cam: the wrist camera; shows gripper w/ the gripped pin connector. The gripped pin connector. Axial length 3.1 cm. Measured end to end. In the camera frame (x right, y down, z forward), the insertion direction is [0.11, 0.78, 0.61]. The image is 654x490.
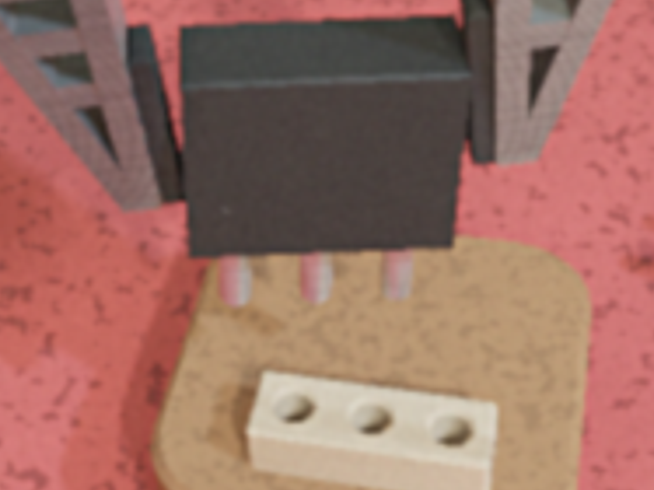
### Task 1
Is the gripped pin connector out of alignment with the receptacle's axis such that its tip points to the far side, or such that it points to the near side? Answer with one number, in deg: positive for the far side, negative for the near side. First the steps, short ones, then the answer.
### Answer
Tip at [315, 291]
30 mm back along its center line: [320, 58]
If it were straight, that would be at [297, 55]
The difference has a component of 3.1 px to the near side
At about 7.01 px/mm, that's 3.1 / 7.01 = 0.4 mm
Its upper end leans asin(0.4 / 30) = 1° that way, so its tip points to the far side
=> 1
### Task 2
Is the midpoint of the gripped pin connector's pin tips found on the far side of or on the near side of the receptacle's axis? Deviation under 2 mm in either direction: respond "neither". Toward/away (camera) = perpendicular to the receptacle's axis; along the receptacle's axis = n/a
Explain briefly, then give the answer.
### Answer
Tip at [315, 291], receptacle at [371, 416]
Gap along the axis ≈ 11.3 mm
Pushed straight in, it lands at [320, 365]
Its miss has a component of 52.3 px to the far side
Scale that way ≈ 7.66 px/mm
Offset = 52.3 / 7.66 = 6.8 mm
=> Far side
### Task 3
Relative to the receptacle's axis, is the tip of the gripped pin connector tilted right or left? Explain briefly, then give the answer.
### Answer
Tip at [315, 291]
30 mm back along its center line: [320, 58]
If it were straight, that would be at [297, 55]
The difference has a component of 22.5 px right
At about 11.39 px/mm, that's 22.5 / 11.39 = 2.0 mm
Its upper end leans asin(2.0 / 30) = 4° that way, so its tip points left
=> Left
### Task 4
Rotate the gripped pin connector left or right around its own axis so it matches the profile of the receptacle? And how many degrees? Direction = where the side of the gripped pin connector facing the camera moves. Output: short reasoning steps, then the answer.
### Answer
Across its tip, its midline runs from [221, 294] to [409, 287]
Matched to the receptacle, that would run from [223, 275] to [409, 307]
So it's rolled about 16° right
=> 16 deg left
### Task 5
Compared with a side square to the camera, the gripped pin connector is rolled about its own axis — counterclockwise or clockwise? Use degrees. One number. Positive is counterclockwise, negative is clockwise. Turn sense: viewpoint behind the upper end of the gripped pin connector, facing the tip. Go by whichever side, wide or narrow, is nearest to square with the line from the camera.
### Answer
6
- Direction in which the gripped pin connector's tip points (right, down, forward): [0.04, 0.78, 0.63]
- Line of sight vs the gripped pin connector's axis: 43 deg
